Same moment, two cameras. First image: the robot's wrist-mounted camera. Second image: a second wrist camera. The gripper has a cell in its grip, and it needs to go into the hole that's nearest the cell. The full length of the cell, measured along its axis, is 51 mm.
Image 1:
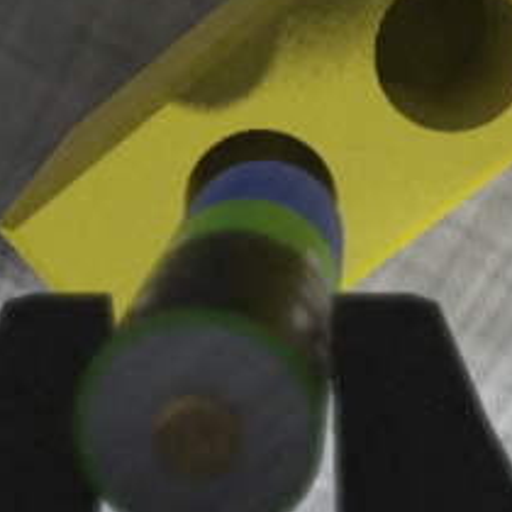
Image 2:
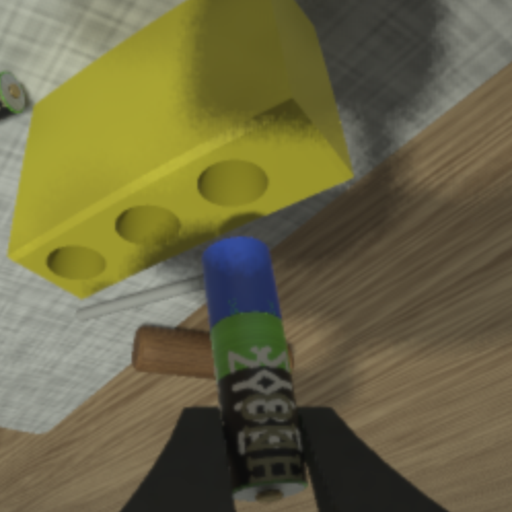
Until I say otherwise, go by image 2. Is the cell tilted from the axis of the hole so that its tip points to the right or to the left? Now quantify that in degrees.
left, 4 degrees
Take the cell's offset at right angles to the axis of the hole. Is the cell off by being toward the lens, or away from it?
Away from the lens, 1 mm.
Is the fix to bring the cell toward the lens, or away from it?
Toward the lens, 1 mm.
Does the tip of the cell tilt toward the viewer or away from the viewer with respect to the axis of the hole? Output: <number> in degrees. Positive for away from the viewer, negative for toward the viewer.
-1
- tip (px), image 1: (265,238)
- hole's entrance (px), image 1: (260,206)
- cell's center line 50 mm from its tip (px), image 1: (198,434)
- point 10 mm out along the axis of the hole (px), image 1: (260,228)
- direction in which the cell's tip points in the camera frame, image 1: [0.07, -0.31, 0.95]
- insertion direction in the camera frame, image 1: [0.00, -0.32, 0.95]
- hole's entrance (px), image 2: (232,184)
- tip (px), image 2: (235,255)
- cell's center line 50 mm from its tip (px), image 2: (268,492)
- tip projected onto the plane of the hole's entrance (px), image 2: (230,187)
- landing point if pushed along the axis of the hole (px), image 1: (265,194)
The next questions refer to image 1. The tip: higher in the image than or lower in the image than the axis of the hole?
higher
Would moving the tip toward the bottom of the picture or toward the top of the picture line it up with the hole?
down
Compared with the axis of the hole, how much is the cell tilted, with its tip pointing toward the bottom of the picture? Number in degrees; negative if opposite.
+1
